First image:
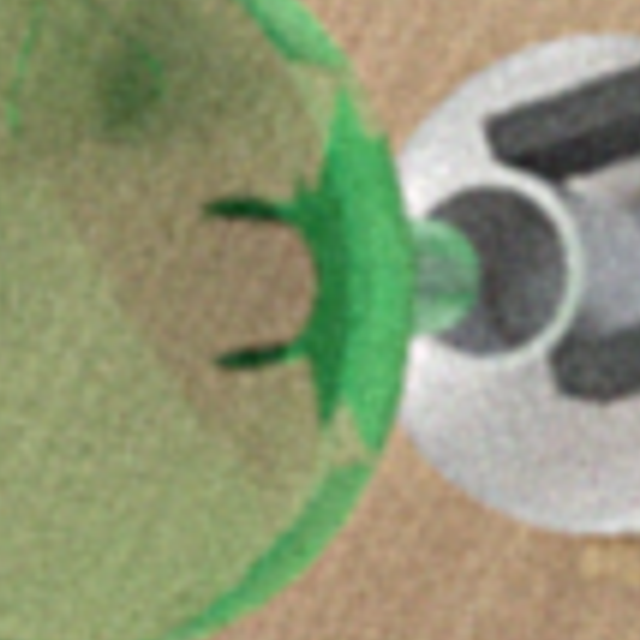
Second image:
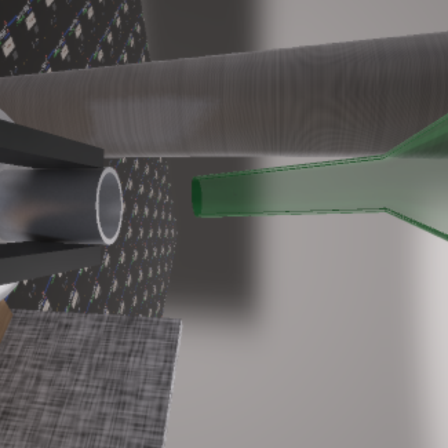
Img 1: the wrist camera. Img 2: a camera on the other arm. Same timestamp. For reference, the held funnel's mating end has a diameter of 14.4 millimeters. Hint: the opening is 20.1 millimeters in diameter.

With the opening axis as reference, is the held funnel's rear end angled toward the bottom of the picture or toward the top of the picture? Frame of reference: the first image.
Down

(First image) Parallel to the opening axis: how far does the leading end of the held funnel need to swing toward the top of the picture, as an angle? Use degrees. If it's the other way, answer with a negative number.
-3

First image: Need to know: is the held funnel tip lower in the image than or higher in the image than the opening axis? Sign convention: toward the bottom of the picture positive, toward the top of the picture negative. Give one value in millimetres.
1.5

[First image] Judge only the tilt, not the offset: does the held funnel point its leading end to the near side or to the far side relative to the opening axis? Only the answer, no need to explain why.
Far side

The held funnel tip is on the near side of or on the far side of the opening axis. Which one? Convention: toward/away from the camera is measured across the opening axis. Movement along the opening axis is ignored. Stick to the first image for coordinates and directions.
Near side

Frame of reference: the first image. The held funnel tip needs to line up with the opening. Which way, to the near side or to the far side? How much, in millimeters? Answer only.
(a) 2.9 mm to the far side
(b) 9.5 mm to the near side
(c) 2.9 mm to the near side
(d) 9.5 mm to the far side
a

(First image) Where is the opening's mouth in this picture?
(485, 270)

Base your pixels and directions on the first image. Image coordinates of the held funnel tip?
(424, 276)

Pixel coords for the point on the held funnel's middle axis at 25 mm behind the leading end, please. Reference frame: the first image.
(338, 279)

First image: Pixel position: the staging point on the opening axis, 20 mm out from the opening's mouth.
(422, 262)

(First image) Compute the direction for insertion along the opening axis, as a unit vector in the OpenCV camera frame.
[0.40, -0.02, 0.92]

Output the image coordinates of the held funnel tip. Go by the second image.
(195, 197)

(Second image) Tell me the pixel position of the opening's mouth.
(110, 205)

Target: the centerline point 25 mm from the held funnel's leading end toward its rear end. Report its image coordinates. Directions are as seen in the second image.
(289, 190)

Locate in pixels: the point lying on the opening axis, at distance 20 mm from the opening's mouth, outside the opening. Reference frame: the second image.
(175, 206)

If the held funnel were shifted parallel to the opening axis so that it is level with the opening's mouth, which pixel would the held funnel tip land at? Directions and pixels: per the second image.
(108, 197)

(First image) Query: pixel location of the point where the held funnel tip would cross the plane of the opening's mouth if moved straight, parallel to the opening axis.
(507, 286)
